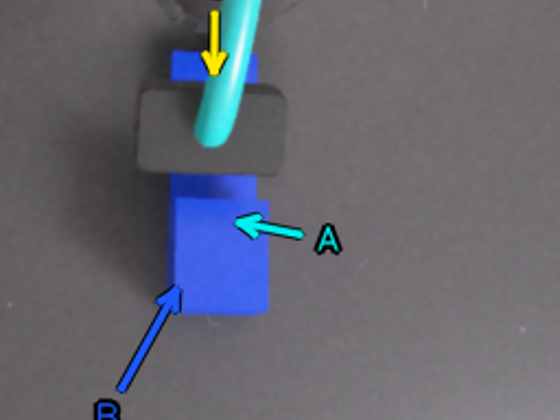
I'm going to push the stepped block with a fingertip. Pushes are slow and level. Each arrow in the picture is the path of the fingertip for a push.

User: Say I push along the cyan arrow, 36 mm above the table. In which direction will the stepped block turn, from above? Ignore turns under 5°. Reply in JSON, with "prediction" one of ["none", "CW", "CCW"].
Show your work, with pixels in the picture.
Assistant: The push goes from [300, 234] to [239, 222].
In the picture, it goes mostly left.
The center of mass is at [214, 221]. Projected to the push's height, it's at [218, 217].
The push's line passes through the center of mass.
Pushing left, through the center of mass, slides it with almost no turn.
Answer: {"prediction": "none"}
